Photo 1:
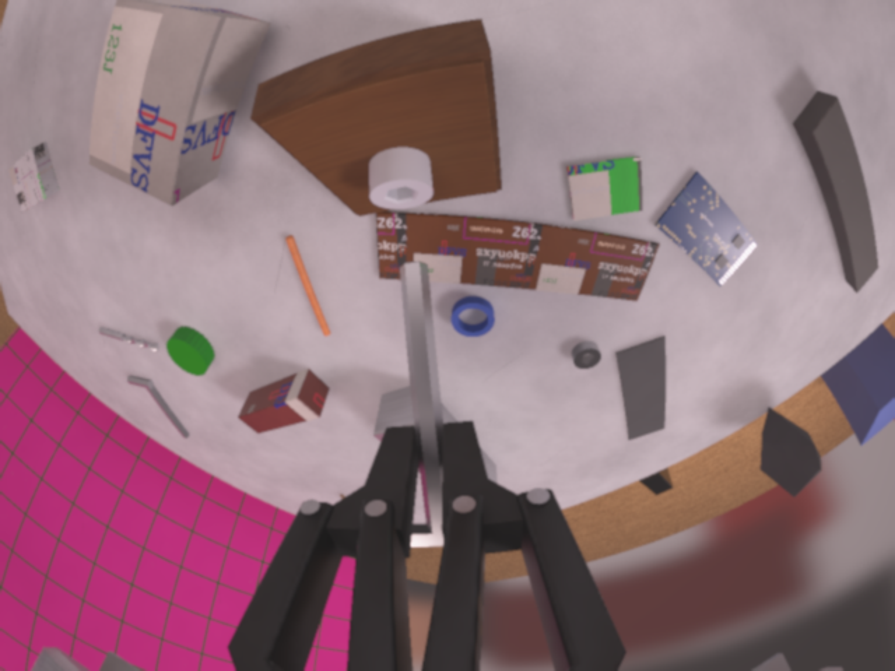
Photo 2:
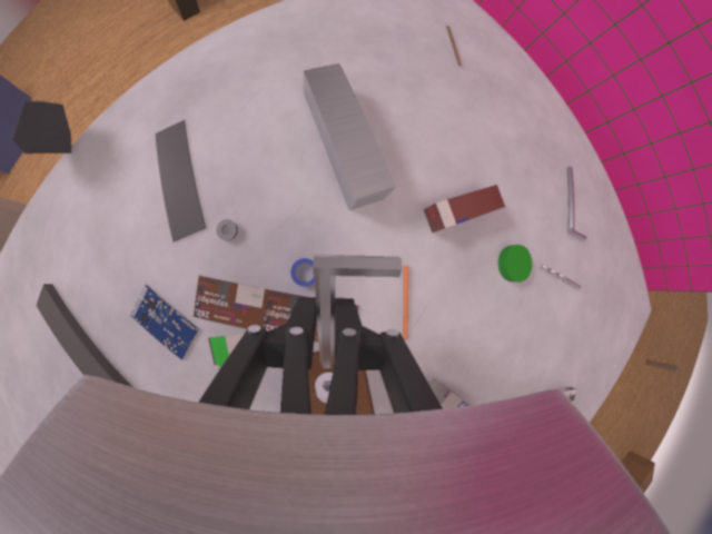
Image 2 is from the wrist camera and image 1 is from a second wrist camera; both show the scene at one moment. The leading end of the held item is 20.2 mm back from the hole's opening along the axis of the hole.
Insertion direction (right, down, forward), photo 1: [-0.10, -0.99, 0.08]
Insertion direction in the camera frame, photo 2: [-0.07, 0.72, 0.69]
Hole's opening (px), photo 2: (329, 385)
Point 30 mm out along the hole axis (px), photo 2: (329, 365)
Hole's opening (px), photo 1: (401, 195)
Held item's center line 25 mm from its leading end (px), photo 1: (421, 348)
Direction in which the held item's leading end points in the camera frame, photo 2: [-0.07, 0.72, 0.69]
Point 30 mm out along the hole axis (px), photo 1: (408, 293)
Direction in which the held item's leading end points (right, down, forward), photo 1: [-0.10, -0.99, 0.08]
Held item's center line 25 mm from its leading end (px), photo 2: (326, 342)
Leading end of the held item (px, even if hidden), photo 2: (327, 363)
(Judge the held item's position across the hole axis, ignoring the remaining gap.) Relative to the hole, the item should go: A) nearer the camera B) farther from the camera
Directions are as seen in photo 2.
A
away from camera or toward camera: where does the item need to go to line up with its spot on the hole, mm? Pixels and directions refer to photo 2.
toward camera, 6.6 mm
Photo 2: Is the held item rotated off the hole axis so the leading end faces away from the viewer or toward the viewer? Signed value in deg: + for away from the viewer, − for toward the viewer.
0
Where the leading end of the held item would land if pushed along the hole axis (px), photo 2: (327, 376)
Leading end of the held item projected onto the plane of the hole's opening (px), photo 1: (409, 204)
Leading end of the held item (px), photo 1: (413, 264)
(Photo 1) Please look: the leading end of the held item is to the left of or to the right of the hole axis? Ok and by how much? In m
0.0021 m right
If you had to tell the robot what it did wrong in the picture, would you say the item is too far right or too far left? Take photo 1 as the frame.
I'd say it's too far right.
